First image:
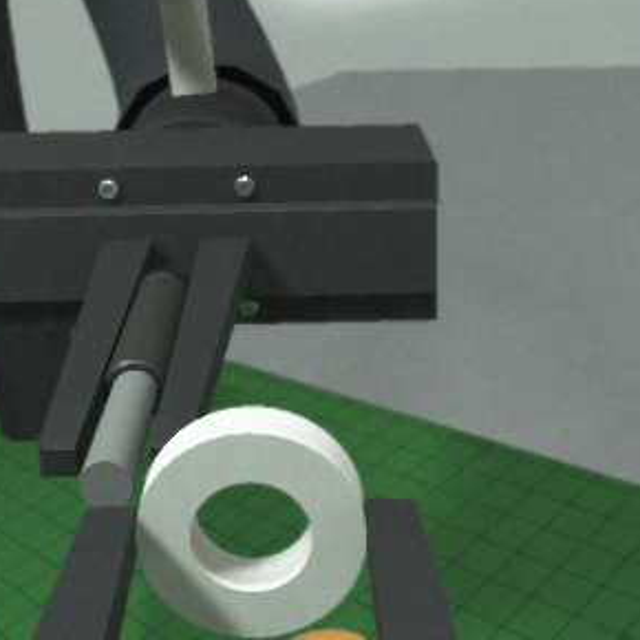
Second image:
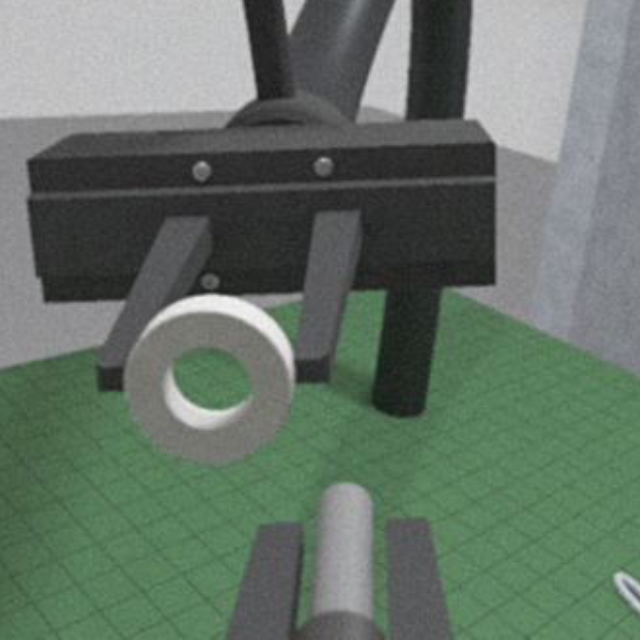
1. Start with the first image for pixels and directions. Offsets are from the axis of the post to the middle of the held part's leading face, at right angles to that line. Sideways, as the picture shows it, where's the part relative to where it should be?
Too far right
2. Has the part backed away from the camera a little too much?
No
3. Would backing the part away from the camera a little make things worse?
No
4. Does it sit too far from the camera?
No.
